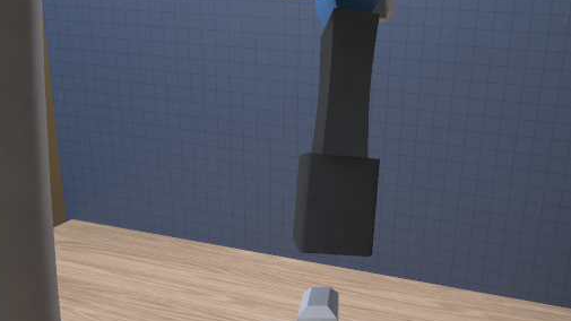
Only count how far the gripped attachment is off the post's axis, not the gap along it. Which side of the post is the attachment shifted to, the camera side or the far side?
The far side, 4.7 mm.
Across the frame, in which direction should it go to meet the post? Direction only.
left
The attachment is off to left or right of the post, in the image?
Right
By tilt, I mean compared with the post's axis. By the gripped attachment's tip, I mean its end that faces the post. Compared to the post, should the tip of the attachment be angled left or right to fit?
Right.
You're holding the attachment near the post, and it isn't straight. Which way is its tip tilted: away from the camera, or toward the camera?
toward
